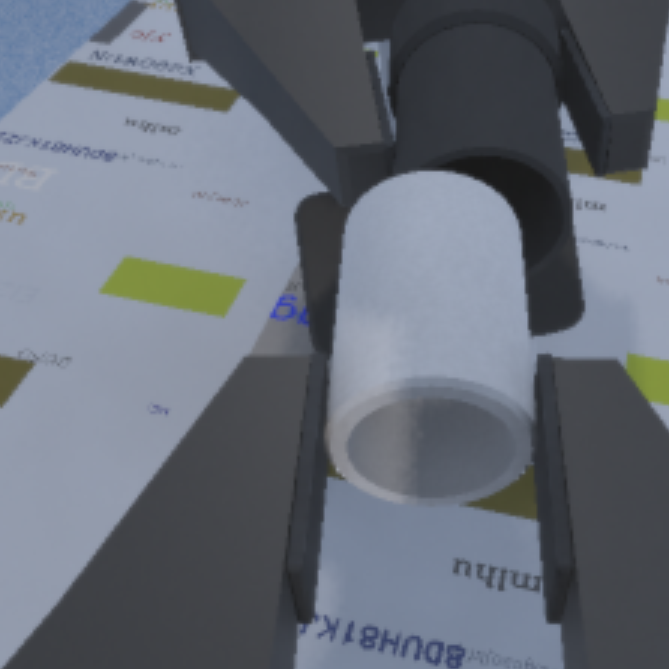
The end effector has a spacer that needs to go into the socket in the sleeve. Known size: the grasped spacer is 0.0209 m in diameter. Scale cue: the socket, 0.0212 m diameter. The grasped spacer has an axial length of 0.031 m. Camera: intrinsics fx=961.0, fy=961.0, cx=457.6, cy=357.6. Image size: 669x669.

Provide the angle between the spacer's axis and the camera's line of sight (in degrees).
41

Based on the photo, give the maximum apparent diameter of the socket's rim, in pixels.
163

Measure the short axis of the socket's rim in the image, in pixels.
125

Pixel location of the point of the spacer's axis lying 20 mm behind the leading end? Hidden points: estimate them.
x=431, y=369

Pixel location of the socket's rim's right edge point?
x=563, y=220

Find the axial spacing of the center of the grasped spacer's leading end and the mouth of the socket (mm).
10.0

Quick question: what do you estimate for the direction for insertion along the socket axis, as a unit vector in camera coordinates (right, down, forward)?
[-0.01, -0.75, 0.67]

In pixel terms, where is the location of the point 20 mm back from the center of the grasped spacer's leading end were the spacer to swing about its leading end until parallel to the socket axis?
x=431, y=369

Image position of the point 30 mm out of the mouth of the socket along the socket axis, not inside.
x=490, y=402

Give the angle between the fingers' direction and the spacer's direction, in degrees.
0

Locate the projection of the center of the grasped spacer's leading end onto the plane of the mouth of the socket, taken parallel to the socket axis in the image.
x=433, y=189

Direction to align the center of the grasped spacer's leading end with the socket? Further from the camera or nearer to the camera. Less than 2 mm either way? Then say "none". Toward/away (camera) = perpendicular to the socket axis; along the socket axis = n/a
Further

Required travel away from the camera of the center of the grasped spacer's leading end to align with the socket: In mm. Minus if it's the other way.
+5.6

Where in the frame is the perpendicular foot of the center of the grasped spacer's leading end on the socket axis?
x=484, y=275

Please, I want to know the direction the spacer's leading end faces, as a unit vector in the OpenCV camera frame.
[-0.01, -0.75, 0.67]

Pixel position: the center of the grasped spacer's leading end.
x=432, y=242

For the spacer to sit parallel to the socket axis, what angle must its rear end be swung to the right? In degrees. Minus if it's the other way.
0

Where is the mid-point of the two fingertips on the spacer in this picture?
x=431, y=383

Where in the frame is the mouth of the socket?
x=482, y=222
